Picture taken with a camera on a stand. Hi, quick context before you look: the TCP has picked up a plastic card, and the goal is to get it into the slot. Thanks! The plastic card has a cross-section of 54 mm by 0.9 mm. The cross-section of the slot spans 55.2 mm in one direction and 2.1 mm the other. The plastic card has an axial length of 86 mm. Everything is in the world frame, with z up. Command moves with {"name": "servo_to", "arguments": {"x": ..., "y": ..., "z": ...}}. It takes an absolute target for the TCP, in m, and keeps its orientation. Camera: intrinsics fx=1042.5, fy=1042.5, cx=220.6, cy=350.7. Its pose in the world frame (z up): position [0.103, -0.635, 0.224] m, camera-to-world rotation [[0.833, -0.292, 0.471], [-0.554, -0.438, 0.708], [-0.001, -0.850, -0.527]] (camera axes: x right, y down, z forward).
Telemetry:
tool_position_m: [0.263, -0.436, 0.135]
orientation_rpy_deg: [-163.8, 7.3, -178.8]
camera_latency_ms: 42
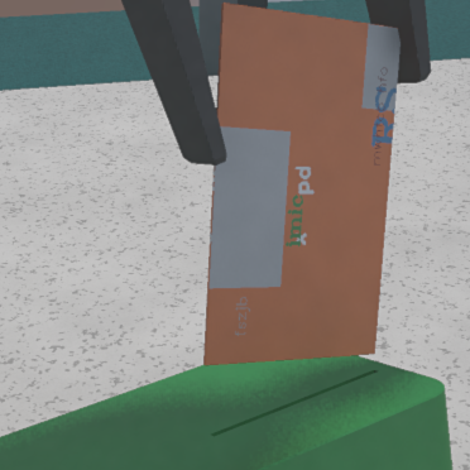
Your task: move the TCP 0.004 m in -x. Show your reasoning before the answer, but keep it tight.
Now at [0.263, -0.436, 0.135]
Move by [-0.004, 0.000, 0.000]
x: 0.263 - 0.004 = 0.259
y: -0.436 + 0.000 = -0.436
z: 0.135 + 0.000 = 0.135
So: {"name": "servo_to", "arguments": {"x": 0.259, "y": -0.436, "z": 0.135}}
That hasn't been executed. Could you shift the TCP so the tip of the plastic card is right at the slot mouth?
{"name": "servo_to", "arguments": {"x": 0.265, "y": -0.436, "z": 0.121}}
